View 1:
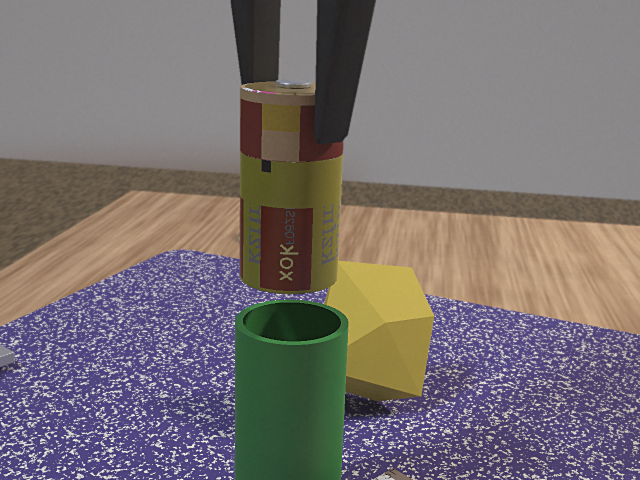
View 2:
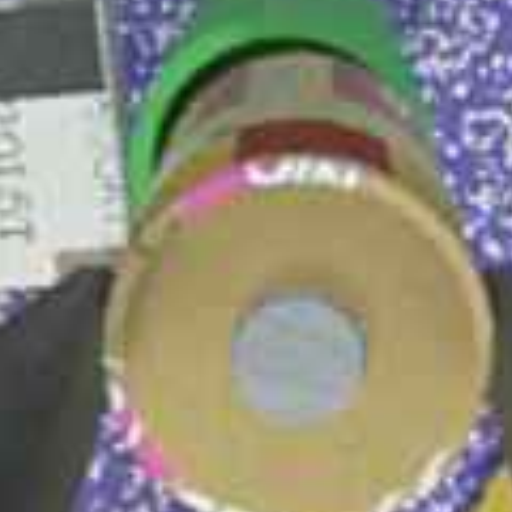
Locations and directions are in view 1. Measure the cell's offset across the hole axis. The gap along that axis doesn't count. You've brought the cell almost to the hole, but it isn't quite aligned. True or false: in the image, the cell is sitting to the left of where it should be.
True

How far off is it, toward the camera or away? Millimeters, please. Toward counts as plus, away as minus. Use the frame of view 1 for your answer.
-1.1 mm

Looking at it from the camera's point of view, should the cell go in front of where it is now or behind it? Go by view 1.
front

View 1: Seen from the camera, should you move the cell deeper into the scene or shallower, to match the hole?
Shallower
